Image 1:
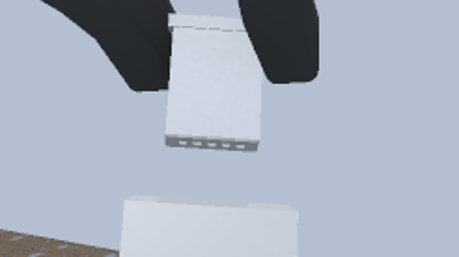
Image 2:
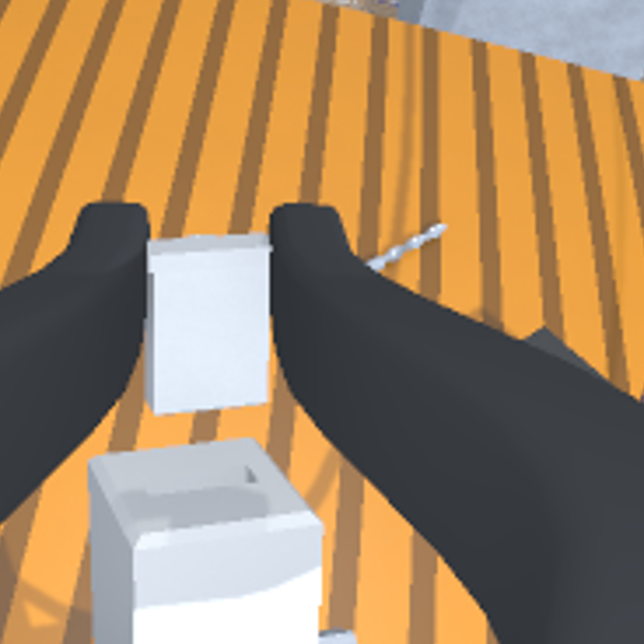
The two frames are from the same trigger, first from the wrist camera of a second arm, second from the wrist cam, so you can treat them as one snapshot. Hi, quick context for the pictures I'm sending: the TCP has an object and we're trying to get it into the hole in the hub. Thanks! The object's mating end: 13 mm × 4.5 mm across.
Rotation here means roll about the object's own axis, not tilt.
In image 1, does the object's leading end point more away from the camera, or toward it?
Toward
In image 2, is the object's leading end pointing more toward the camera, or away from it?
Away
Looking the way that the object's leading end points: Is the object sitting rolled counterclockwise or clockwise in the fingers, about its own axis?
Counterclockwise
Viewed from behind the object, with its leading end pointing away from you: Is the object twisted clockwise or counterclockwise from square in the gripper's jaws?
Counterclockwise
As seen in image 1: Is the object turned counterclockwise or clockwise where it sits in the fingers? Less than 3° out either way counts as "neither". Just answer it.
Clockwise
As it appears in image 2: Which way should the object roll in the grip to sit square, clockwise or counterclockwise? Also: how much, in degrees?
Clockwise, 16°
